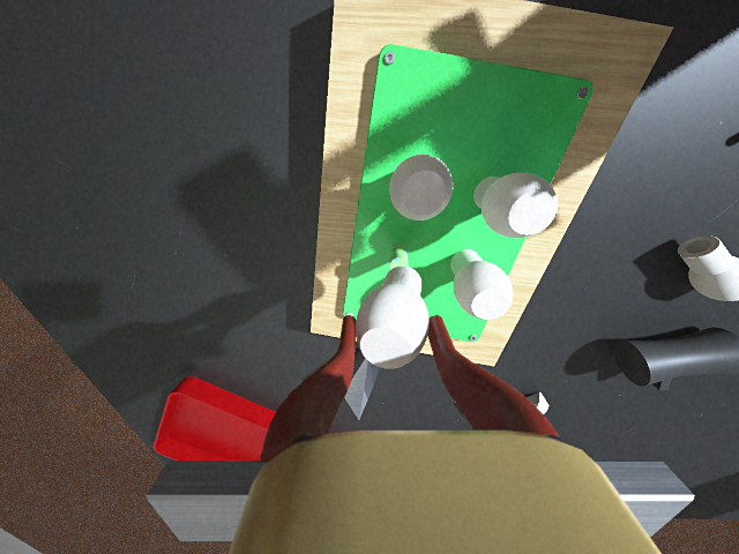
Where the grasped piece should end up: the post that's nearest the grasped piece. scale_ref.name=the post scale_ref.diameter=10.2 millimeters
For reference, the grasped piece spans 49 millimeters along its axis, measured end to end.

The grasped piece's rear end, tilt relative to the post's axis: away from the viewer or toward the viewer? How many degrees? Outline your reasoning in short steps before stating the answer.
If it were straight, the grasped piece would be seen about 28° from end-on
It's seen about 27° from end-on
Its rear end leans 28 - 27 = 1° toward the viewer, so its leading end points away from the viewer
Answer: 1 deg toward
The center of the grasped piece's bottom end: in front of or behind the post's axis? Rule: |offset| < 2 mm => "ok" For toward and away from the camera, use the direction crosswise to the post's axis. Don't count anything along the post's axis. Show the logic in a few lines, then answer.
Leading end at (402, 282), post at (399, 266)
Gap along the axis ≈ 16.8 mm
Pushed straight on, it lands at (401, 268)
Its miss has a component of 2.2 px away from the viewer
Scale that way ≈ 1.66 px/mm
Offset = 2.2 / 1.66 = 1.3 mm
Answer: ok
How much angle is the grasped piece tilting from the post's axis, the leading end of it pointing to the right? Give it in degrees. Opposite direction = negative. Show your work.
Leading end at (402, 282)
30 mm back along its center line: (393, 316)
If it were straight, that would be at (405, 318)
The difference has a component of 11.2 px to the left
At about 2.6 px/mm, that's 11.2 / 2.6 = 4.3 mm
Its rear end leans asin(4.3 / 30) = 8° that way, so its leading end points to the right
Answer: 8
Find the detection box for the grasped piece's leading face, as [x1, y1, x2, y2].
[384, 265, 421, 298]
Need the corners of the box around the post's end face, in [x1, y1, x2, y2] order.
[389, 257, 408, 274]
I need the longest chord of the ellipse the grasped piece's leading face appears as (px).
37
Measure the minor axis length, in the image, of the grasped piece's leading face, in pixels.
32
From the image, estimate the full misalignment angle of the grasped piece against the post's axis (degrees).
8
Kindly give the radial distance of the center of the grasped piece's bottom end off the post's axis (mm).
2.0
